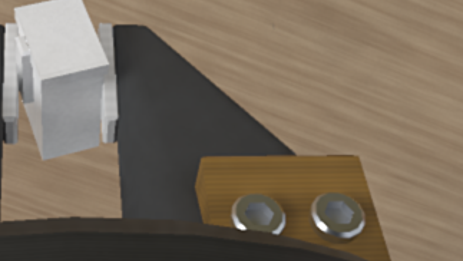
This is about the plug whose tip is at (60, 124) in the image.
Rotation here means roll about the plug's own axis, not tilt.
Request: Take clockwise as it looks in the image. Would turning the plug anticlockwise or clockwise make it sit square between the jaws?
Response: Clockwise
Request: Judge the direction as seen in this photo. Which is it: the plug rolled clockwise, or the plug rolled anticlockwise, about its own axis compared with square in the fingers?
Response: Anticlockwise
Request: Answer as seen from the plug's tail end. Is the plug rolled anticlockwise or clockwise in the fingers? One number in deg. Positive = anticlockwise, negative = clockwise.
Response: 16
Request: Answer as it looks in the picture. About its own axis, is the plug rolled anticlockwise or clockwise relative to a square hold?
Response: Anticlockwise
